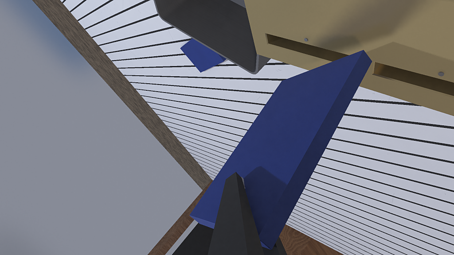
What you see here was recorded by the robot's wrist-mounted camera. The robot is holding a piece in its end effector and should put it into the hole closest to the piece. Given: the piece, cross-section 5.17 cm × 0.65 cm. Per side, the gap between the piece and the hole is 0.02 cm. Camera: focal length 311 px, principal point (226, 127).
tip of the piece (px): (320, 72)
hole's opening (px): (307, 50)
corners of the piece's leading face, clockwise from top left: (281, 80), (363, 49), (372, 61), (289, 88)
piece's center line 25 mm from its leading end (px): (297, 109)
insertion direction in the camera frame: [0.63, -0.69, 0.35]
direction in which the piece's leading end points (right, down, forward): [0.54, -0.74, 0.41]
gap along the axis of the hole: 11.6 mm
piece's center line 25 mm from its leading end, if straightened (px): (291, 107)
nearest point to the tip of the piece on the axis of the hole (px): (294, 64)
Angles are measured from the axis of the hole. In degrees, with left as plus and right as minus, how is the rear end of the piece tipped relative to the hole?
-6°
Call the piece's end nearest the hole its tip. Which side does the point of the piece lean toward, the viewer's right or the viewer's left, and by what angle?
The viewer's left, 6°
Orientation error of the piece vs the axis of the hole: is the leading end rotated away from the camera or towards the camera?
away
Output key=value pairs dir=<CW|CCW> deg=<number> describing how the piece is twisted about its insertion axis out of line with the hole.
dir=CCW deg=36
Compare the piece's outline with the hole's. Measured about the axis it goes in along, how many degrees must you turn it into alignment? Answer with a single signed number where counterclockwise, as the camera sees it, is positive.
-36 degrees
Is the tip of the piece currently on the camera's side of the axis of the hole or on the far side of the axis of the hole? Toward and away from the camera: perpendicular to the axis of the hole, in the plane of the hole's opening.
camera's side
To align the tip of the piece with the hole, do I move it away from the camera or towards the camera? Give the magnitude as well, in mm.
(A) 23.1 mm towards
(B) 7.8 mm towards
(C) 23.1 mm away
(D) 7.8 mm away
D
